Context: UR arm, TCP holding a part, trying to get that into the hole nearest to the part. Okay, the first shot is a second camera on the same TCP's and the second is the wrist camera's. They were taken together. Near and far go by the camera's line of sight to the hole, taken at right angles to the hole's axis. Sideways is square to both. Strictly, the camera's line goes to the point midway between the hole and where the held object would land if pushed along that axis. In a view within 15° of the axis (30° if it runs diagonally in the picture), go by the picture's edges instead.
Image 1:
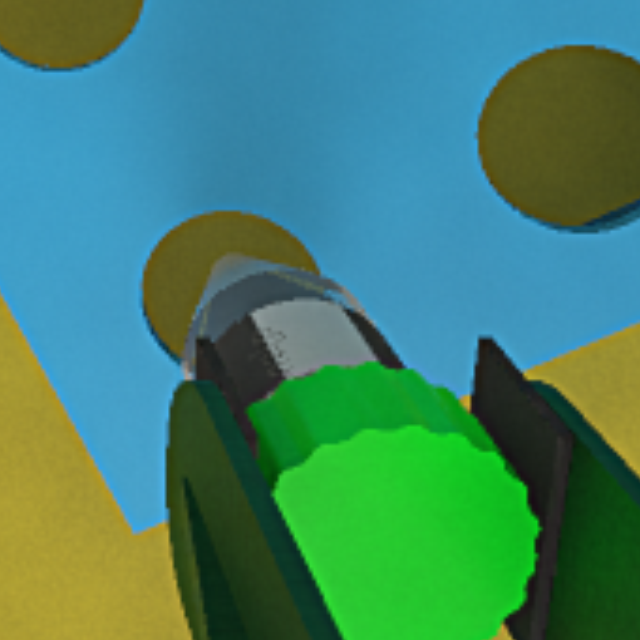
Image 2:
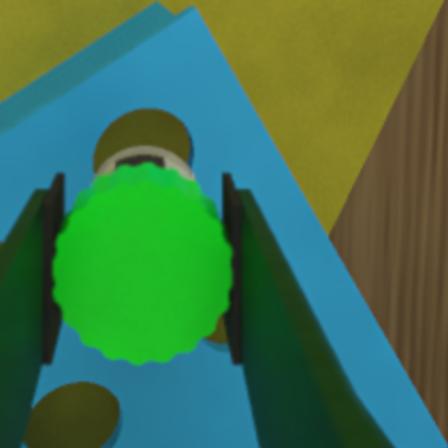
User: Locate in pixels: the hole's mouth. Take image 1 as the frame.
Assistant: [232, 298]
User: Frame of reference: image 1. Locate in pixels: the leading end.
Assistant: [232, 273]
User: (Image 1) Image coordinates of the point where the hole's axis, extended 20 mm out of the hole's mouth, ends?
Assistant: [232, 356]
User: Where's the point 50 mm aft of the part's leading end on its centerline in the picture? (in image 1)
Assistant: [380, 538]
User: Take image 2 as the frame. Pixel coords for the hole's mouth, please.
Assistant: [144, 158]
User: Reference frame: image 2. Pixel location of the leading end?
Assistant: [145, 175]
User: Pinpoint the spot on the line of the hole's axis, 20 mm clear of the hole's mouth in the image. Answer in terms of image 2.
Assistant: [171, 201]
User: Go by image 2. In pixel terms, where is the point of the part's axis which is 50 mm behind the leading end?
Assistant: [142, 266]
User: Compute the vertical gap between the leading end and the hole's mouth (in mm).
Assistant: 1 mm
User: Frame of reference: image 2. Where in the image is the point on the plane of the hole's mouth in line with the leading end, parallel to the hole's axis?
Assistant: [144, 173]
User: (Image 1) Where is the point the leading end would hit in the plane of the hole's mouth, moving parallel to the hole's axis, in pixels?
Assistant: [232, 271]
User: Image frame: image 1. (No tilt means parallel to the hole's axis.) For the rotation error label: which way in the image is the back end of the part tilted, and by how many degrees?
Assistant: Right, 14°
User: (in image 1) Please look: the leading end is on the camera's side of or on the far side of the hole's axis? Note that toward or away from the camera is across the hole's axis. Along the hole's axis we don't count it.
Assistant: camera's side
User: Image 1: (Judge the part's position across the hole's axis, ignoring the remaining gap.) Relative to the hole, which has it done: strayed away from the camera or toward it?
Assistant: toward
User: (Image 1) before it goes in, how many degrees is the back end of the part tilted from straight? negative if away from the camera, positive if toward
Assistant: -11°
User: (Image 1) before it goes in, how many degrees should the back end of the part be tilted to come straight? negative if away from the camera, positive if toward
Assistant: +11°
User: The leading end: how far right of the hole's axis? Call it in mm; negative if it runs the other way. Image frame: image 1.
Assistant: 0
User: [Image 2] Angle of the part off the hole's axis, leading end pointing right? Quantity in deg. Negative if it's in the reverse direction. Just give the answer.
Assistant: 8
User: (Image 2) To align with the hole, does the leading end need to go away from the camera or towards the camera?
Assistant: towards
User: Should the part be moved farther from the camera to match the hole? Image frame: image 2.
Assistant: No
